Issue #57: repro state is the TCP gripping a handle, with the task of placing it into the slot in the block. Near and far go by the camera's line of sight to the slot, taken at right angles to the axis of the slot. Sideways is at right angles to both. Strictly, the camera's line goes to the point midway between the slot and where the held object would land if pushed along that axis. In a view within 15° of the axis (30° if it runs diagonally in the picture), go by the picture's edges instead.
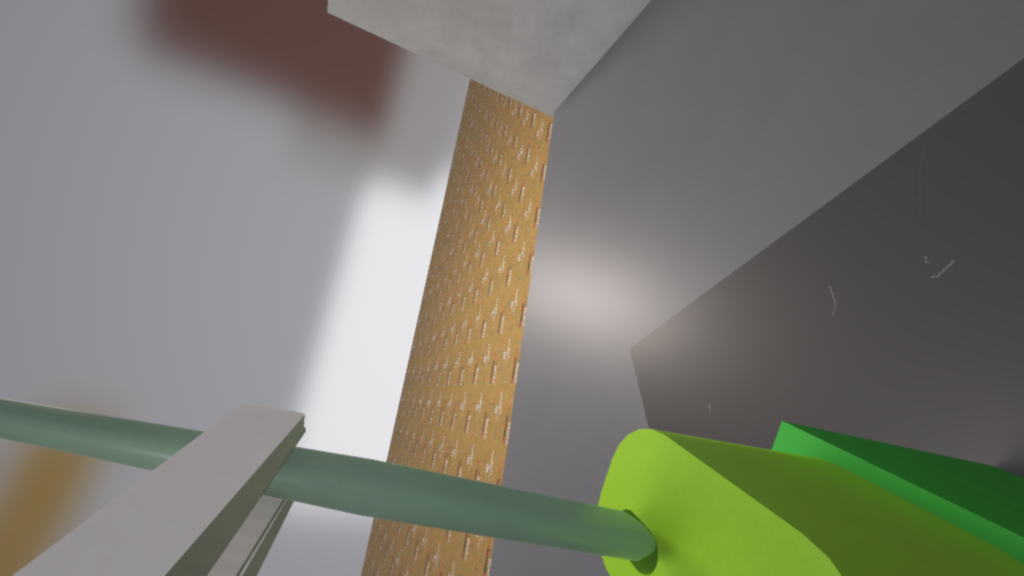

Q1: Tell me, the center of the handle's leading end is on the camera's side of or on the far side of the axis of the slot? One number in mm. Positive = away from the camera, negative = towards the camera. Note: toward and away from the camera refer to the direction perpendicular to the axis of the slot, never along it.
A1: -5
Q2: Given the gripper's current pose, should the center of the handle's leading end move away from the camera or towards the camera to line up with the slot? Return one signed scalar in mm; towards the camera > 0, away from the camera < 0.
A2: -5
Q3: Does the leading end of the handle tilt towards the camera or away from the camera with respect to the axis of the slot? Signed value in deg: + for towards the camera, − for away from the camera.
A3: 1
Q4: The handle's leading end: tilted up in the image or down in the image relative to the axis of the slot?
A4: down
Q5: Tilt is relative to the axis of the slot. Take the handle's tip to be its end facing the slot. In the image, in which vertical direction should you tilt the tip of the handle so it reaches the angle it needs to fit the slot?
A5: Up
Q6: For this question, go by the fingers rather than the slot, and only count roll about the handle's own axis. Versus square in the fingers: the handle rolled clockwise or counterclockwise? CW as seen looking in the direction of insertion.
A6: counterclockwise
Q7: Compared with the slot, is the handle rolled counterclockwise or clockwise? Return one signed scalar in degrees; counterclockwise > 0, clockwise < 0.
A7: 1
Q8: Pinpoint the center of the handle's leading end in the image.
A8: (644, 537)
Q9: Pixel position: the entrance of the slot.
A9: (635, 540)
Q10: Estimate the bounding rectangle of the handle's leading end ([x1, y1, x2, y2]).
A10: [634, 523, 655, 553]
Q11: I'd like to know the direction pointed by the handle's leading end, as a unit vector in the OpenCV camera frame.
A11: [0.90, 0.33, 0.30]
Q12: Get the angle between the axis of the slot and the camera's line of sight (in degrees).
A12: 49°
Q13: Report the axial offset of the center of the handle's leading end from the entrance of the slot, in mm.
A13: 1 mm
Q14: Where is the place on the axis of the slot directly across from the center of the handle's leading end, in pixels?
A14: (629, 540)
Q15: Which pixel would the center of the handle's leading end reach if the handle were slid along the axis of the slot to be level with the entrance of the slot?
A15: (650, 538)
